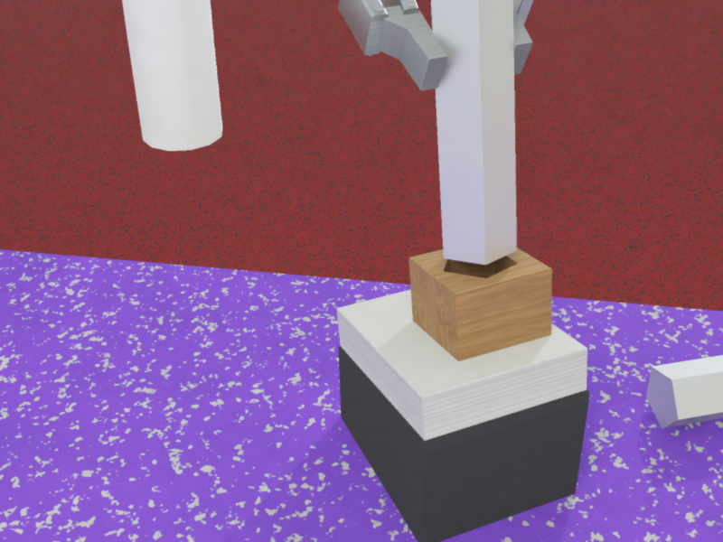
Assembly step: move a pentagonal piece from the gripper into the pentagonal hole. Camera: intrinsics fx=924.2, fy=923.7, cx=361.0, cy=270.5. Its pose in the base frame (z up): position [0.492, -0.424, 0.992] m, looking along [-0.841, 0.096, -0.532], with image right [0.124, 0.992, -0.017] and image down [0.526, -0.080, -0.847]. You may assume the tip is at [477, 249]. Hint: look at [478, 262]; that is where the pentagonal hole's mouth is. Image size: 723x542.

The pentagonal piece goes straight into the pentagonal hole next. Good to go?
Yes. It's lined up and straight, so guide it straight in.
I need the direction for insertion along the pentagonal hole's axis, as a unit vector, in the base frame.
[0.15, 0.04, -0.99]
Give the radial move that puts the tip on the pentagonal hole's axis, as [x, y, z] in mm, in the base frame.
[0.0, 0.0, 0.0]
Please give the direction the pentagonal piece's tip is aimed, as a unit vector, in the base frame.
[0.15, 0.05, -0.99]
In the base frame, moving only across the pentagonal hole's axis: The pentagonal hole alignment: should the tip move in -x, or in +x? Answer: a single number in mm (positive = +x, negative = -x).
0.0
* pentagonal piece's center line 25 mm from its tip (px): [476, 200]
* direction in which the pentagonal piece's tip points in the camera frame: [0.08, 0.91, 0.40]
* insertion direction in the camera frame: [0.08, 0.91, 0.40]
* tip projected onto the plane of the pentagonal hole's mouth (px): [478, 262]
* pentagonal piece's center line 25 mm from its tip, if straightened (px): [476, 200]
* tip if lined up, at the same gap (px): [477, 249]
